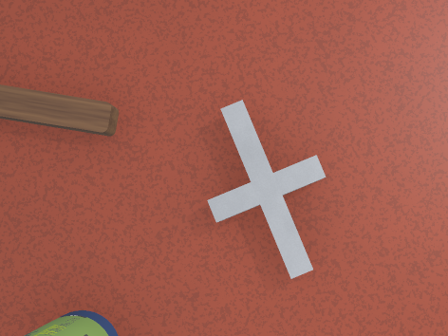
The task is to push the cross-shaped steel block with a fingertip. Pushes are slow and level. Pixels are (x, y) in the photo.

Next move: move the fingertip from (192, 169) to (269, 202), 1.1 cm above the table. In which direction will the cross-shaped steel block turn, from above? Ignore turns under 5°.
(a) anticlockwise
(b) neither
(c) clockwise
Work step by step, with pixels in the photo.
In the photo, it goes mostly right.
The center of mass is at (266, 189).
The push's line passes below the center of mass.
Pushing right, below the center of mass, turns it counterclockwise.
Answer: a
